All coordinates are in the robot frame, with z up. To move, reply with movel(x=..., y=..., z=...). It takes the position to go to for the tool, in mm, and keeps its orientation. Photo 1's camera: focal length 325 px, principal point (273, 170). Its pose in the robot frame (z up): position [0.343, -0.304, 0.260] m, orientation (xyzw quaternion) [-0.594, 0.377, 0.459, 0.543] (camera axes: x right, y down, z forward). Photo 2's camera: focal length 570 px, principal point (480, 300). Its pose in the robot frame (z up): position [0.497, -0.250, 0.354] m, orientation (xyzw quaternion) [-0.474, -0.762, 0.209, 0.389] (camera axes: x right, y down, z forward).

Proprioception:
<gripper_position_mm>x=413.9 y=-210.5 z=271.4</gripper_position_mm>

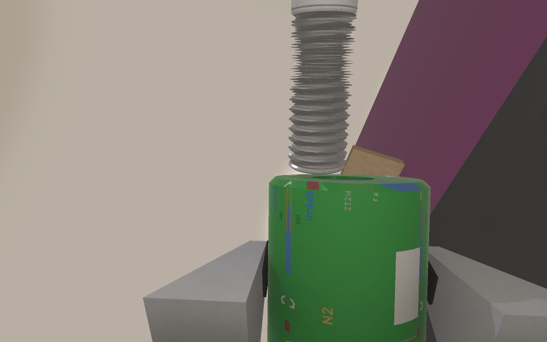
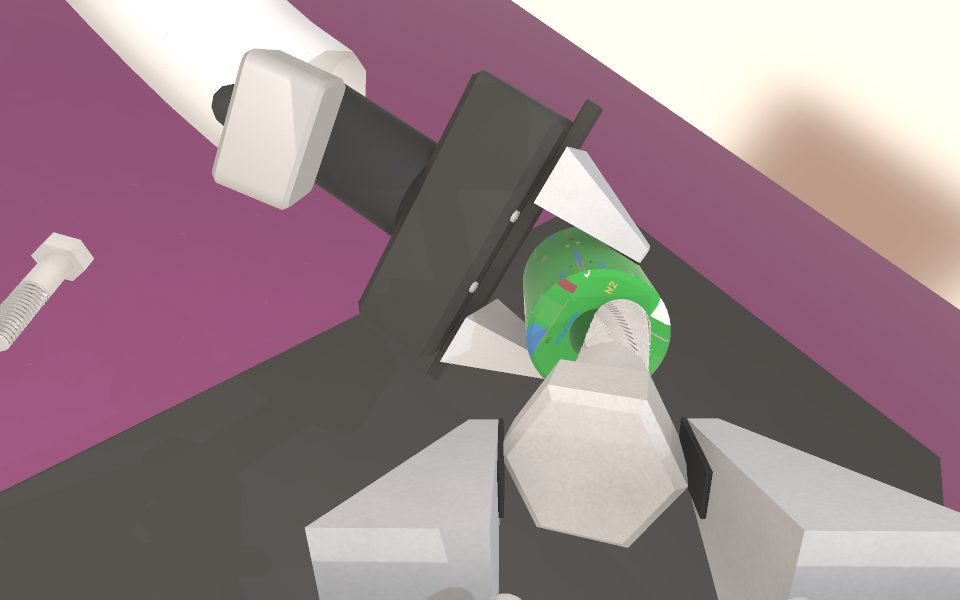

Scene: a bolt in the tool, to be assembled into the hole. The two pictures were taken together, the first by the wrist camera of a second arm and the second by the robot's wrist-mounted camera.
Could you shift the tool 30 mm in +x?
movel(x=443.9, y=-210.5, z=271.4)
